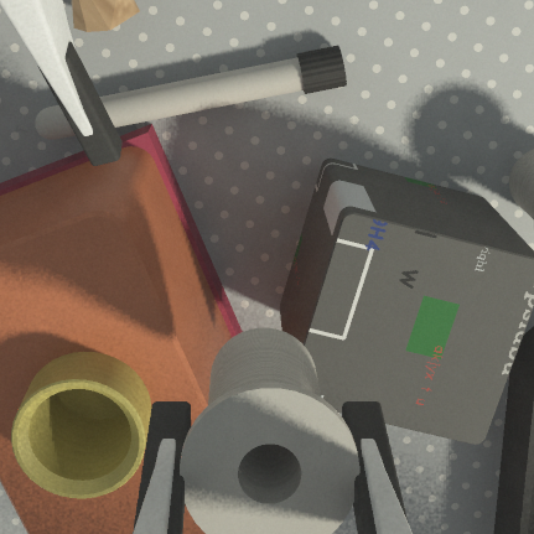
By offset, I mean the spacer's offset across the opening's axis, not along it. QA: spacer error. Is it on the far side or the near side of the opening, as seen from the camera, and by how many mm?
Near side, 24.9 mm

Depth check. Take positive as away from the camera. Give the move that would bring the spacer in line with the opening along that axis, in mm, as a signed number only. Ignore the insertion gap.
+24.9

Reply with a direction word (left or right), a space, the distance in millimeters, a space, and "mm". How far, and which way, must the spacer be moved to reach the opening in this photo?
left 36.0 mm

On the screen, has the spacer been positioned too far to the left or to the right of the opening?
It has been positioned too far to the right.

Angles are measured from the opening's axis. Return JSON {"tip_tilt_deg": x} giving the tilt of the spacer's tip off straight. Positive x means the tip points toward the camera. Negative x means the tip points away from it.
{"tip_tilt_deg": -5}

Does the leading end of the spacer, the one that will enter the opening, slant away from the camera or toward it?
away

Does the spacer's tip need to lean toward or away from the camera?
It needs to lean toward the camera.
